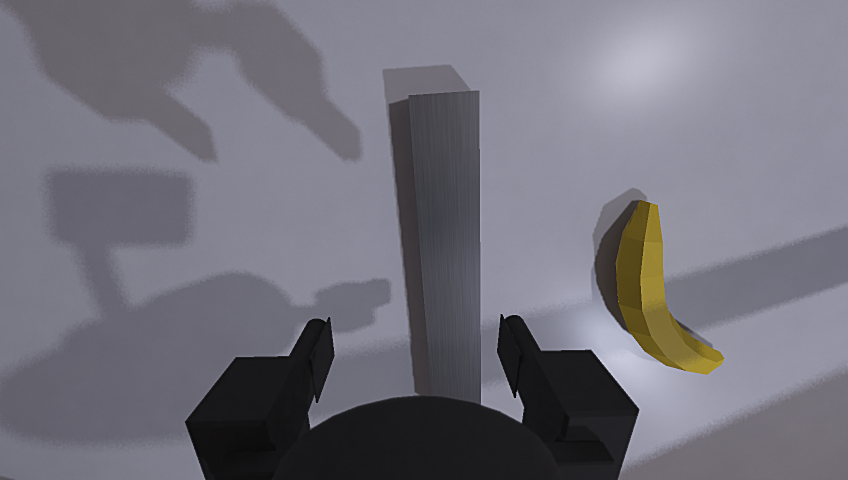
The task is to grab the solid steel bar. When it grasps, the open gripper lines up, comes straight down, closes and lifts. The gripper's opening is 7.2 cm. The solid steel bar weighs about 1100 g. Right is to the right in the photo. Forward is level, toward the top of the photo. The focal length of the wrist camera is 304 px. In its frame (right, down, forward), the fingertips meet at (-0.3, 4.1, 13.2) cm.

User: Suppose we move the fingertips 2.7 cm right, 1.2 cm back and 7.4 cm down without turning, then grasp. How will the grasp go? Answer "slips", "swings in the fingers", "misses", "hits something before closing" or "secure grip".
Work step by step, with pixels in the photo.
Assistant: Open fingertips: (402, 280) and (508, 279)
Their height above the table: 0.8 cm
Way in: clear.
The fingers overlap it by 0.7 cm from their tips.
Width at the pads: 3.8 cm
Once gripped, the pads press on it head-on.
Weight: about 1100 g
Center of mass: (450, 281), 0.1 cm horizontally from the middle of where it's gripped
The pads can hold that.
Answer: secure grip
